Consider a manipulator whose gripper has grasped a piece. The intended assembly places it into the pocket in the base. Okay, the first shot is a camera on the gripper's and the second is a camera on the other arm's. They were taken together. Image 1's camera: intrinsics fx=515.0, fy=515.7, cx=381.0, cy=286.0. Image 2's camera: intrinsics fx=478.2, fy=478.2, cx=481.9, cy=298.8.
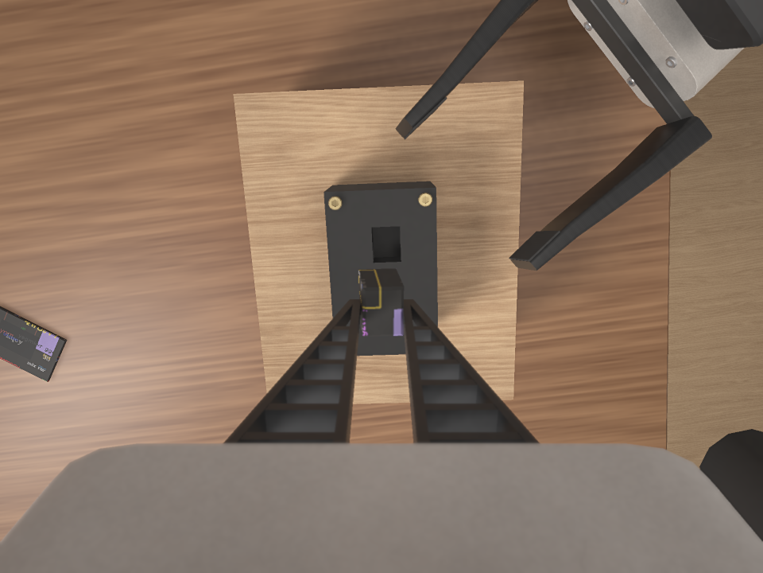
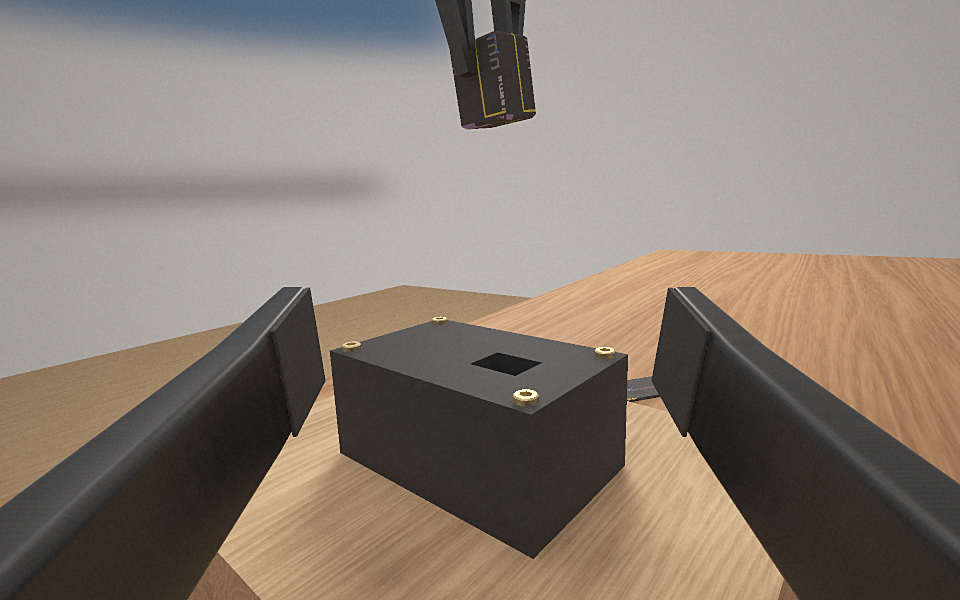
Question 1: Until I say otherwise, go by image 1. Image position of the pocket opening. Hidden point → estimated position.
(386,244)
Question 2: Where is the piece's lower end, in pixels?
(377,290)
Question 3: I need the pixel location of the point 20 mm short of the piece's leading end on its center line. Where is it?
(382,310)
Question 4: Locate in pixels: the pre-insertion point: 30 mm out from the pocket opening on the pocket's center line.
(385,257)
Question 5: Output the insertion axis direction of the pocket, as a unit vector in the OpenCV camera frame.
[0.02, -0.27, 0.96]
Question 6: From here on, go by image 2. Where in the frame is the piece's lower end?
(498,123)
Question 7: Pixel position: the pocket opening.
(505,363)
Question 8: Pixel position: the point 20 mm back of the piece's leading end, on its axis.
(488,49)
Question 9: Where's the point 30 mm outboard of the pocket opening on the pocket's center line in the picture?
(503,269)
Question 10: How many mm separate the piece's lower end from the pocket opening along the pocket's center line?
72 mm
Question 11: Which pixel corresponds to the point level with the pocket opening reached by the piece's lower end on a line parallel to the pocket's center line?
(504,359)
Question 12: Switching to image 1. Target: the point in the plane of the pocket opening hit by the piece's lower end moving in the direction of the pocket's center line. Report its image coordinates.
(380,250)
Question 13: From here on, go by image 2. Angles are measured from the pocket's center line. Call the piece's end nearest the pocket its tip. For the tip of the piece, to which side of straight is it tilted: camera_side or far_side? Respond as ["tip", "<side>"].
["tip", "far_side"]
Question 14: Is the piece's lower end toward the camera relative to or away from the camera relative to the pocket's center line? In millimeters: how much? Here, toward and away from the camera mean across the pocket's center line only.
away, 4 mm
